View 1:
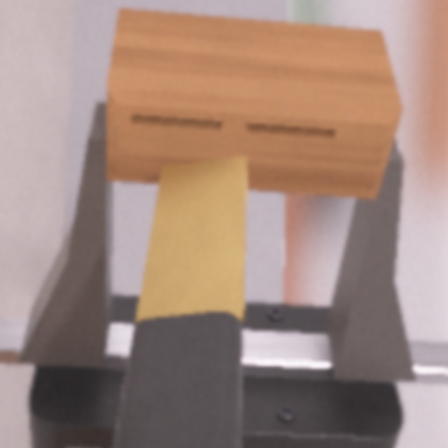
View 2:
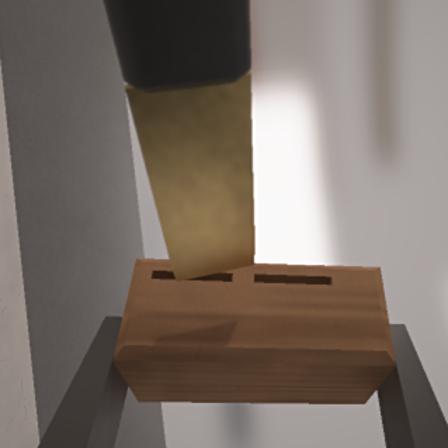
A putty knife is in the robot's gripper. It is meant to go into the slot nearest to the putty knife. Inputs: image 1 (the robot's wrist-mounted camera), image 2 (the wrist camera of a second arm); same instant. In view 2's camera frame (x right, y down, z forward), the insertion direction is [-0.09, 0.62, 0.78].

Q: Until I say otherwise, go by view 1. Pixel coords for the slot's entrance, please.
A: [176, 122]

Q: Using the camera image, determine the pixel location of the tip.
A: [204, 162]

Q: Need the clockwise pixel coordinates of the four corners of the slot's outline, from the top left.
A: [130, 114], [222, 121], [221, 130], [130, 123]

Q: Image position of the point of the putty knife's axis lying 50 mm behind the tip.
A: [187, 343]

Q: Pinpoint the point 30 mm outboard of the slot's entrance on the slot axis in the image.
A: [170, 224]

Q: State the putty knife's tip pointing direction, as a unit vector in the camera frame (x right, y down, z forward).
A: [0.02, -0.65, 0.76]

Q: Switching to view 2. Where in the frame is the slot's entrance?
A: [192, 276]

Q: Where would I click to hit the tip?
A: [216, 272]

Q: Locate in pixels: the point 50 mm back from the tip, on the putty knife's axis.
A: [185, 51]

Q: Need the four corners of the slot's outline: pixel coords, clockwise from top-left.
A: [152, 270], [232, 273], [232, 281], [150, 278]

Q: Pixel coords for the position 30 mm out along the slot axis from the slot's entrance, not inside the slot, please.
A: [179, 192]

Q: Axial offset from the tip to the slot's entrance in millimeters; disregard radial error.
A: 8.0 mm

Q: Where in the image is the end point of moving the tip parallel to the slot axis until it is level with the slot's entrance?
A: [217, 289]

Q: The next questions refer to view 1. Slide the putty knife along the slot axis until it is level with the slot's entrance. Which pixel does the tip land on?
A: [204, 137]

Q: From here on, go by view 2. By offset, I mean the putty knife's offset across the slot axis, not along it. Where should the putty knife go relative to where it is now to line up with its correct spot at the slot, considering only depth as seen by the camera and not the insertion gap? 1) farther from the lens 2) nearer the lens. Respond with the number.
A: 1

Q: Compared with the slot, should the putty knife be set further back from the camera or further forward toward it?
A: Further back

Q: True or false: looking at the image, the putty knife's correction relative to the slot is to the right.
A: False

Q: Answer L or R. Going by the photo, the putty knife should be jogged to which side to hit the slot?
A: L

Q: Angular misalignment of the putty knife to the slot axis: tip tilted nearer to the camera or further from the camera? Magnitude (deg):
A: nearer, 6 degrees

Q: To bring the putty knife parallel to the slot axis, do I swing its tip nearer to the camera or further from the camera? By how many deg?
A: further, 6 degrees

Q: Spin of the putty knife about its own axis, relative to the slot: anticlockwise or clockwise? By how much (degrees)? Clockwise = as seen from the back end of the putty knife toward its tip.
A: anticlockwise, 16 degrees

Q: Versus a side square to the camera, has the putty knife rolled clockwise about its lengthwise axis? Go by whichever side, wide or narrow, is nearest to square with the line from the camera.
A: no

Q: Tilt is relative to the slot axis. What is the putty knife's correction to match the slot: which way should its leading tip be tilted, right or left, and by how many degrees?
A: Left, 2 degrees

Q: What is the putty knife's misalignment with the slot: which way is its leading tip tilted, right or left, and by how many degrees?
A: Right, 2 degrees
